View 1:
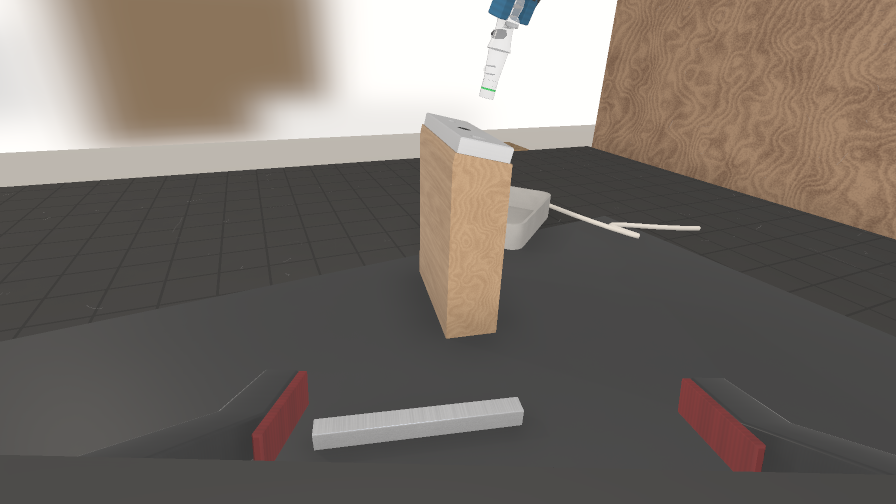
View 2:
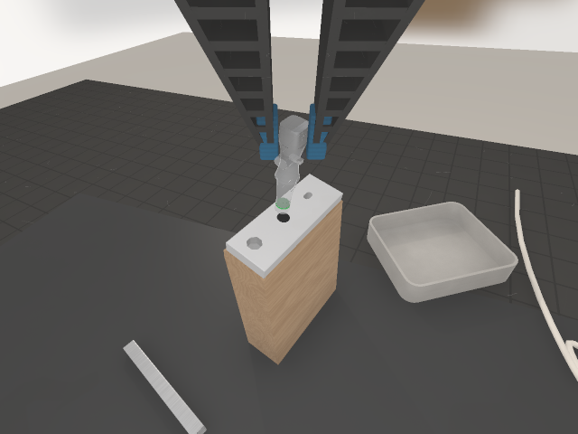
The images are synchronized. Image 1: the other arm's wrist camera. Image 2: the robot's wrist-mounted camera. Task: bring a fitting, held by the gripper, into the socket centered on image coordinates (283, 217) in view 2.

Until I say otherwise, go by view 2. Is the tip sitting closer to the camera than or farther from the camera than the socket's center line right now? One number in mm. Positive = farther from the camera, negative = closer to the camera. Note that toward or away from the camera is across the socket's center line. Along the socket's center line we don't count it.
-11.8
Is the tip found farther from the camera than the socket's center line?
no
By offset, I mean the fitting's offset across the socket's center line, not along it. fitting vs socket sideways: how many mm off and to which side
1.6 mm, left
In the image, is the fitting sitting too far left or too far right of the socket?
Left
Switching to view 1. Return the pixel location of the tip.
(486, 98)
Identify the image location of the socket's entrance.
(464, 128)
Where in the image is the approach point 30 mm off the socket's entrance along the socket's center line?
(476, 77)
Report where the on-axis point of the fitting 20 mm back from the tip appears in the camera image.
(495, 61)
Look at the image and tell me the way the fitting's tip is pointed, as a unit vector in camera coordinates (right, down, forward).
[-0.24, 0.90, 0.37]
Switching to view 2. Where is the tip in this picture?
(282, 209)
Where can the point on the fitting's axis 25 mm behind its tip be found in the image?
(287, 177)
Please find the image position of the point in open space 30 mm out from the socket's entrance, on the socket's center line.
(288, 184)
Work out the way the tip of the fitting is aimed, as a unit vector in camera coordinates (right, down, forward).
[-0.12, 0.66, 0.74]
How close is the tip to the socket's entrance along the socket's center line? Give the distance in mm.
20.4 mm
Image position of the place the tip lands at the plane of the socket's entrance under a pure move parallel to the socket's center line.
(278, 230)
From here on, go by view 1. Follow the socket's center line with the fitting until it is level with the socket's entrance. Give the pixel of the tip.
(476, 133)
